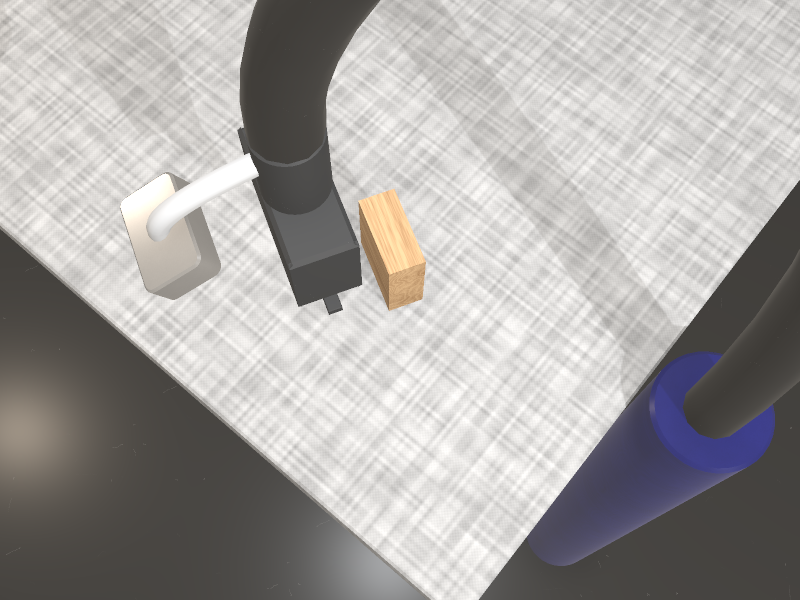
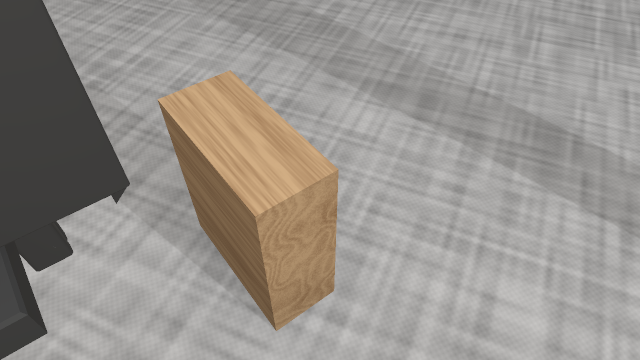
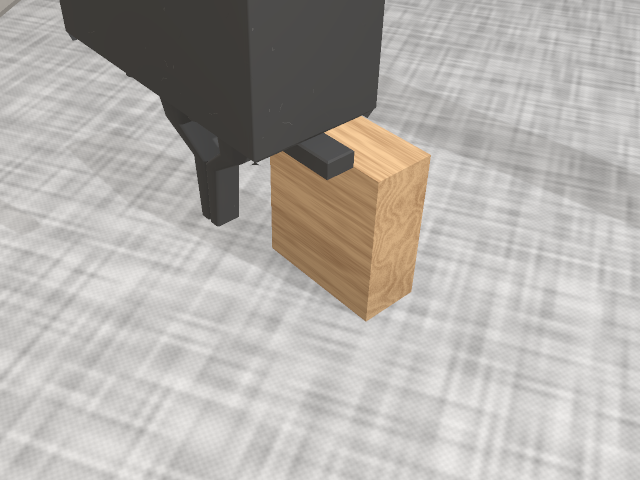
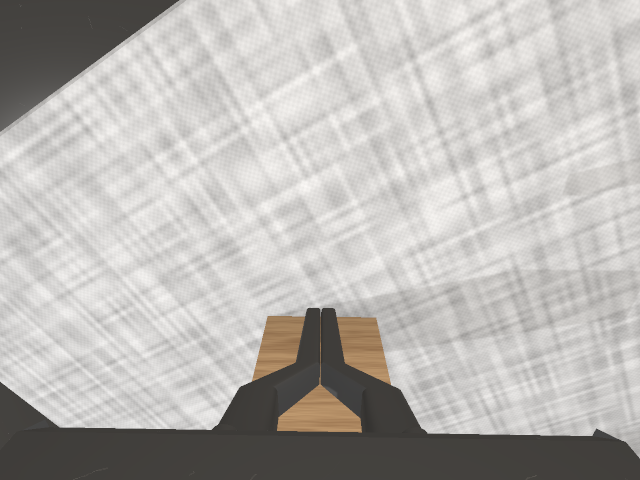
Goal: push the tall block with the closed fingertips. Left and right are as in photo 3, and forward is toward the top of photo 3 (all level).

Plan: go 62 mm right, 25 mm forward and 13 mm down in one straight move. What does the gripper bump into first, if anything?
The tall block
